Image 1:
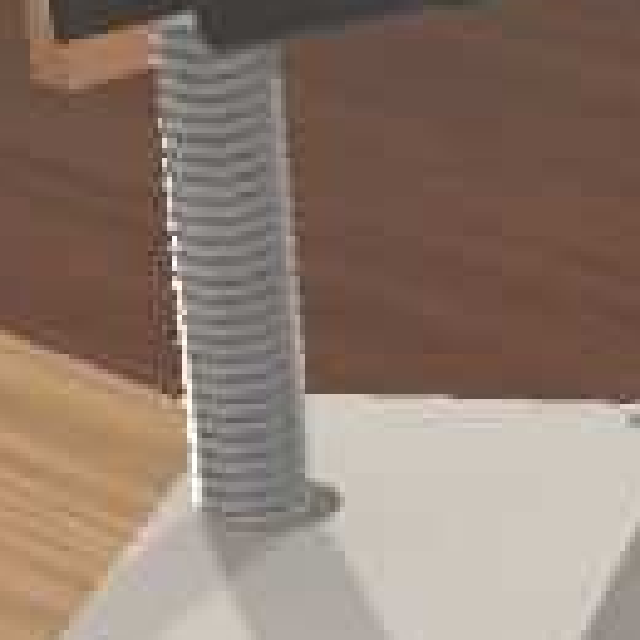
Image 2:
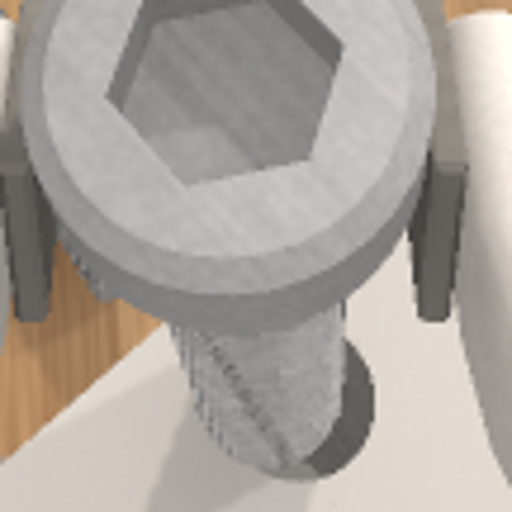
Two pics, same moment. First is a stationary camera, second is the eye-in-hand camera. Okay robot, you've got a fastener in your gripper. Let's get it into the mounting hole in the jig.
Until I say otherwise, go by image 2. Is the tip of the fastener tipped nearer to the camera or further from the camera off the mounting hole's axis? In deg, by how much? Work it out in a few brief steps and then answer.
If it were straight, the fastener would be seen about 16° from end-on
It's seen about 11° from end-on
Its rear end leans 16 - 11 = 5° nearer to the camera, so its tip points further from the camera
So: 5° further
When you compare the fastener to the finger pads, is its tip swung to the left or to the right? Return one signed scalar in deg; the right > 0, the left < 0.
3
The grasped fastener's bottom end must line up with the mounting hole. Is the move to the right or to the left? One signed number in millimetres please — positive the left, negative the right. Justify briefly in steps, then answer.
Tip at (268, 391), mounting hole at (296, 397)
Gap along the axis ≈ 1.6 mm
Pushed straight in, it lands at (267, 396)
Its miss has a component of 29.0 px to the left
Scale that way ≈ 9.23 px/mm
Offset = 29.0 / 9.23 = 3.1 mm
So: -3.1
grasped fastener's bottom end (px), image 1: (255, 499)
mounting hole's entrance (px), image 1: (277, 505)
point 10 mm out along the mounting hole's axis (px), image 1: (271, 434)
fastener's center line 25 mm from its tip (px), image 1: (240, 328)
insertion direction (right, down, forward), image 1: [0.07, 0.95, 0.29]
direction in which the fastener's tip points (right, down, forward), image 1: [0.07, 0.92, 0.39]
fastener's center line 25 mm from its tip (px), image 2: (261, 339)
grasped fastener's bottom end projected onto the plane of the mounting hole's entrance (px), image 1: (256, 511)
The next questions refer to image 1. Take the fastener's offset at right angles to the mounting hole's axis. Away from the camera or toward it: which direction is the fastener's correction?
Away from the camera.
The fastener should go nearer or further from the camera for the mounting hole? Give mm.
Further, 1.5 mm.
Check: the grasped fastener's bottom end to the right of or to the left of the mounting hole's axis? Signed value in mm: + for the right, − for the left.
-2.8
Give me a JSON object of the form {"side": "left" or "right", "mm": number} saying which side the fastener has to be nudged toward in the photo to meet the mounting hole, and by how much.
{"side": "right", "mm": 2.8}
